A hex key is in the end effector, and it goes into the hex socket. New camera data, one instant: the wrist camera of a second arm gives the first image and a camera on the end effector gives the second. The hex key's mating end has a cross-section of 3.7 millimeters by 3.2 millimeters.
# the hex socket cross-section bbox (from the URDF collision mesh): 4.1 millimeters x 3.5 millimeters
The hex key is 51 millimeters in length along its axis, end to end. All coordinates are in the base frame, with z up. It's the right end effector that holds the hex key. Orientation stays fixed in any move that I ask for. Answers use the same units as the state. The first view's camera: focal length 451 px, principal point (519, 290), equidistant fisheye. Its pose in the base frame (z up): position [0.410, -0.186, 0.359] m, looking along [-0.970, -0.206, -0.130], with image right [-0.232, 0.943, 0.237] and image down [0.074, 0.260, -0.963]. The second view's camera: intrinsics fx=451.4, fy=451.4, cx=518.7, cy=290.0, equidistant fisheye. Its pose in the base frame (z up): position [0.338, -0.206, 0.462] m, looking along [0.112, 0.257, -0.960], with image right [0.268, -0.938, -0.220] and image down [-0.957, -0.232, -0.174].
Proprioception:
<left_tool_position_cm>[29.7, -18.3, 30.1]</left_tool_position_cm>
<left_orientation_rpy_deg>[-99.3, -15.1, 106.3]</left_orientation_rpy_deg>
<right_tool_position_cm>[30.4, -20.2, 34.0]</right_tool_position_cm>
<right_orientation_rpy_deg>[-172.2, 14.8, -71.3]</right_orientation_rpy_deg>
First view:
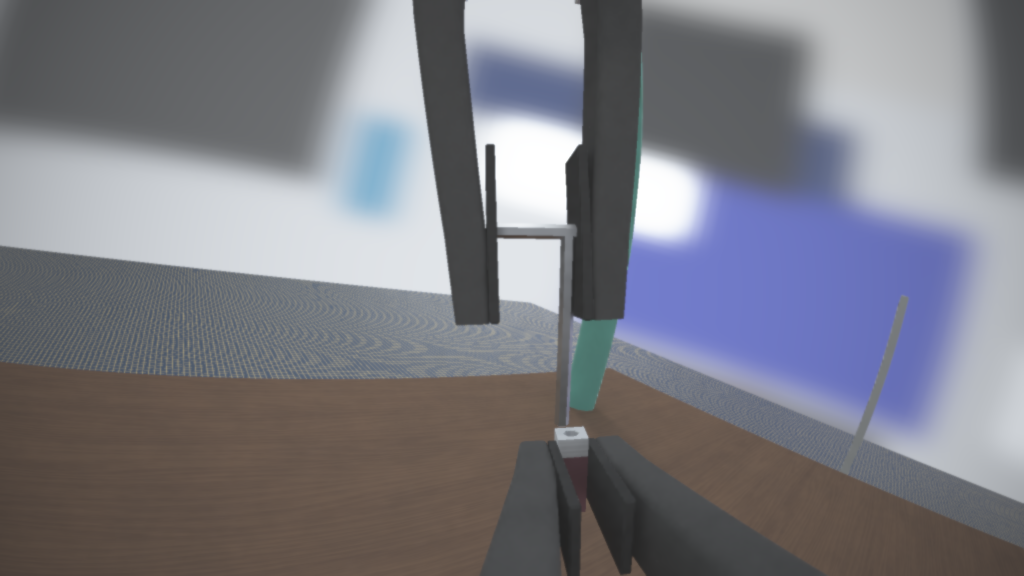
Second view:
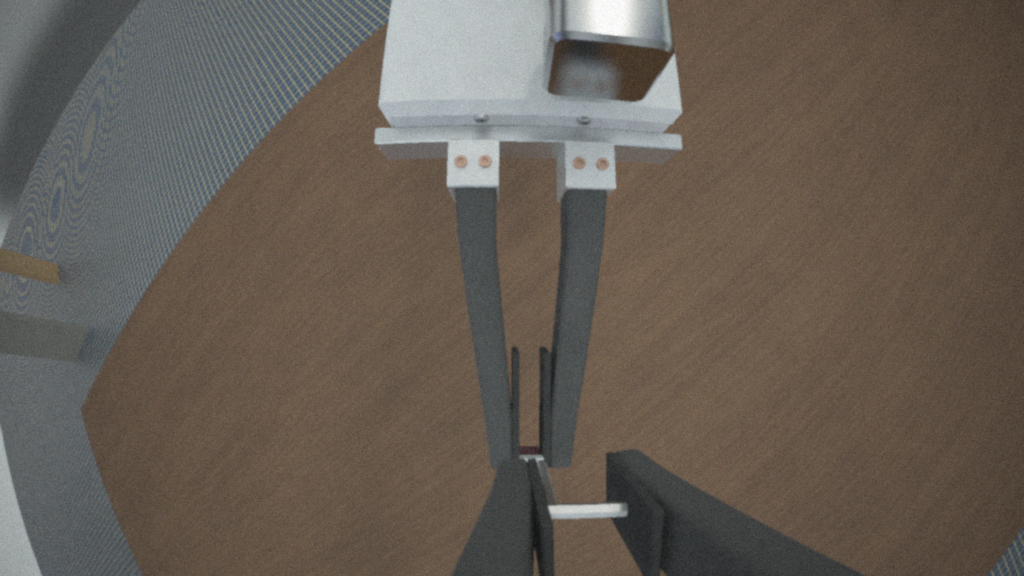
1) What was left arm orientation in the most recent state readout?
[-99.3, -15.1, 106.3]

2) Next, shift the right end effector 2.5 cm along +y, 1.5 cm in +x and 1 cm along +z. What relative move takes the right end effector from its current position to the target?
[1.5, 2.5, 1.0]
